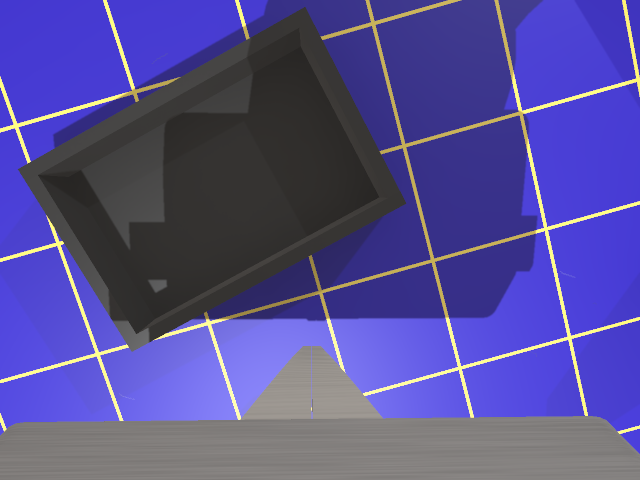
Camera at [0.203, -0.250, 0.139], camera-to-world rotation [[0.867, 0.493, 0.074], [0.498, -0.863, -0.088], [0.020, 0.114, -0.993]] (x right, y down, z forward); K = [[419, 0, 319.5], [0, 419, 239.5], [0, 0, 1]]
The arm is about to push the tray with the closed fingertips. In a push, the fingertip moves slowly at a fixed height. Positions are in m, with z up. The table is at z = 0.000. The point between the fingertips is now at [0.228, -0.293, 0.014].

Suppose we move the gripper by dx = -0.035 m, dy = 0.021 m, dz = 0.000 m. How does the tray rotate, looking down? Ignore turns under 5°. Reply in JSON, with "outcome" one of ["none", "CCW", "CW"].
{"outcome": "none"}

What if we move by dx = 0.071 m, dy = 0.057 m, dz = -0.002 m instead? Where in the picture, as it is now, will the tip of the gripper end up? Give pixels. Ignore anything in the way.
[598, 302]
